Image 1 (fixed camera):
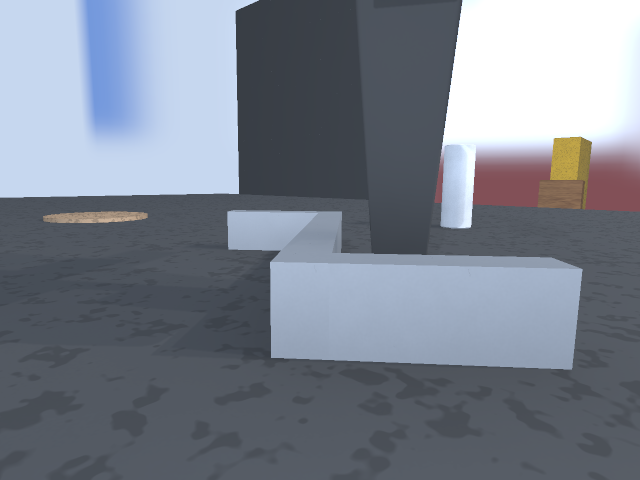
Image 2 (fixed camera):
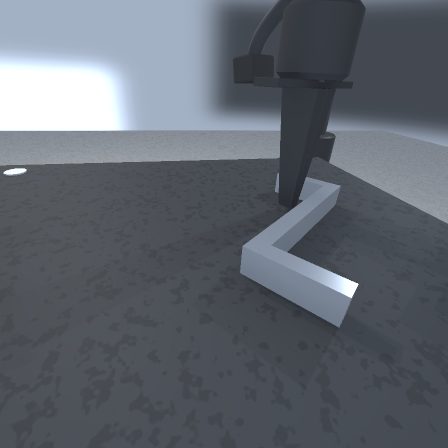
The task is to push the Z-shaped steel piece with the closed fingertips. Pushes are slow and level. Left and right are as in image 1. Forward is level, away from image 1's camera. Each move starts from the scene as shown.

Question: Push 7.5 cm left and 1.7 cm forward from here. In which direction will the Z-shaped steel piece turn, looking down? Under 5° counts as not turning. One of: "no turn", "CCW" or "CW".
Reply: CW

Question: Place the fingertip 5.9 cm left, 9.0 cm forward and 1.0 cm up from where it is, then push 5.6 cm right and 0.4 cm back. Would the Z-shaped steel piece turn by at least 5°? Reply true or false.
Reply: true

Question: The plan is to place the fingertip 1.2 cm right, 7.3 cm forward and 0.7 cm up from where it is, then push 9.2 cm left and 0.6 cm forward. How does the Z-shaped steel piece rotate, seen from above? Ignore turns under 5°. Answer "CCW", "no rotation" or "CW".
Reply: CCW

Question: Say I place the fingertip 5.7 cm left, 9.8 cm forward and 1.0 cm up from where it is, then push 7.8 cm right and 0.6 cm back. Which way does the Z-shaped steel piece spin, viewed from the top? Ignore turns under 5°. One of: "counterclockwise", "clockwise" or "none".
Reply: clockwise

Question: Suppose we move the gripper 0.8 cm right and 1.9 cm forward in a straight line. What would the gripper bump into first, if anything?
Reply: Nothing

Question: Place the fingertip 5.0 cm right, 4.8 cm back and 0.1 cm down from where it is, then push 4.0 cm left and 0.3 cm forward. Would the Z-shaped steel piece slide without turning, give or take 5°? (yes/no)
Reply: no

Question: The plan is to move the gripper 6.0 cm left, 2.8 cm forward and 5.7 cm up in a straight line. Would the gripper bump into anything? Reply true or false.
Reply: true

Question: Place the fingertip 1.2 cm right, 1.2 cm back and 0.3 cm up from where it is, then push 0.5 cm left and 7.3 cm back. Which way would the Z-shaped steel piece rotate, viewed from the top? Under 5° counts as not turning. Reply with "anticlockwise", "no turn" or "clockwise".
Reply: clockwise

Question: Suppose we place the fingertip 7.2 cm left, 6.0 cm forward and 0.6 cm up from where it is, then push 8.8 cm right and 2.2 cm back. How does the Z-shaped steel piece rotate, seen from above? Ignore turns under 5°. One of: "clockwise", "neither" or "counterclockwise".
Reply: clockwise

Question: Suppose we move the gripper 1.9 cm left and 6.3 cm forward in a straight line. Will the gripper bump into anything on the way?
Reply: Yes
